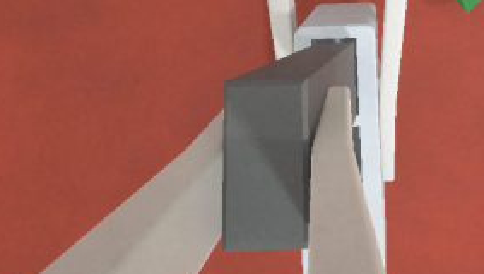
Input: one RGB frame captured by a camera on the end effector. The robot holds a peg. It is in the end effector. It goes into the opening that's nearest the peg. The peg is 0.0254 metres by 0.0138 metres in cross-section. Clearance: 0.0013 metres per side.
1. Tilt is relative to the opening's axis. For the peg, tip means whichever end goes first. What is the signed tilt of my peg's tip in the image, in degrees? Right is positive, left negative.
4°
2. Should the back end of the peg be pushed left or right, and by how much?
Right, 4°
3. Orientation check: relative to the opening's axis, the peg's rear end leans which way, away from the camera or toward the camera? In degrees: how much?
toward, 8°
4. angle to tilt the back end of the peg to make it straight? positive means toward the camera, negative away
-8°
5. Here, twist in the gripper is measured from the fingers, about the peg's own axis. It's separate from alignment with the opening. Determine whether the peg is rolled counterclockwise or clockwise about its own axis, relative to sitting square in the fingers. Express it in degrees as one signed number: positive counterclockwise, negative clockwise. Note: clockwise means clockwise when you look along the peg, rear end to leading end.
0
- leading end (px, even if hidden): (336, 79)
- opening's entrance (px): (335, 77)
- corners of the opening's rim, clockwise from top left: (311, 39), (356, 37), (359, 115), (314, 117)
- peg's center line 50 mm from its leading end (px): (316, 102)
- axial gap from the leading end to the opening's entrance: 2 mm
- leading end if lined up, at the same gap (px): (334, 79)
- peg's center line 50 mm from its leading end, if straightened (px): (320, 132)
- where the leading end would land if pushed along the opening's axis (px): (336, 77)
